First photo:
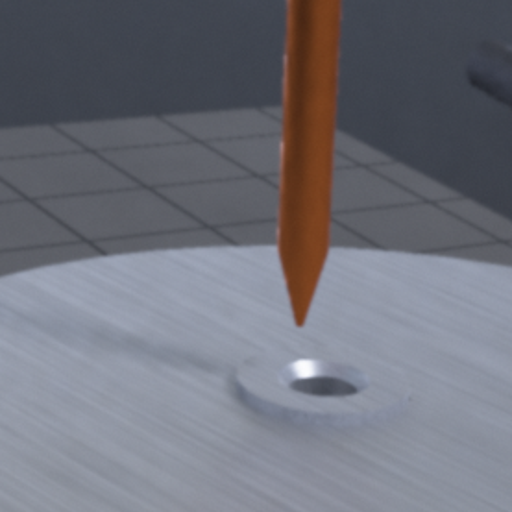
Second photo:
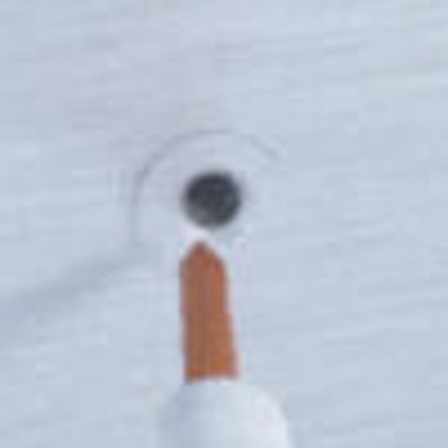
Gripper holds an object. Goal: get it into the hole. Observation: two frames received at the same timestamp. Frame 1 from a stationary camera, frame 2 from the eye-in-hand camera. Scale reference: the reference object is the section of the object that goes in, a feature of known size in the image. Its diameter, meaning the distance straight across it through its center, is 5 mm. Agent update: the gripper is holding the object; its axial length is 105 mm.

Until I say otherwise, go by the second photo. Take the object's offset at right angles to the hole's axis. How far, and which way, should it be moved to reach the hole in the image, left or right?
2.7 mm right
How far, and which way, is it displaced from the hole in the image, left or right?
2.7 mm left
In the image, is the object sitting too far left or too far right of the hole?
Left
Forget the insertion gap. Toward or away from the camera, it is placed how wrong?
Too far away from the camera
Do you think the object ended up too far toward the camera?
No
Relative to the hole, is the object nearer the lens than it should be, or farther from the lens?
Farther
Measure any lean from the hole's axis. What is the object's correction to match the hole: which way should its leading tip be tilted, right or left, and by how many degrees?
Left, 5 degrees
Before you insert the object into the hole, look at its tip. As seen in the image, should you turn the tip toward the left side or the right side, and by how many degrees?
The left side, 5 degrees
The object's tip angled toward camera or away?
away
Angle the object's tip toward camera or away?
toward
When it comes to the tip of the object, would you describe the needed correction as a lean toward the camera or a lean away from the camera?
Toward
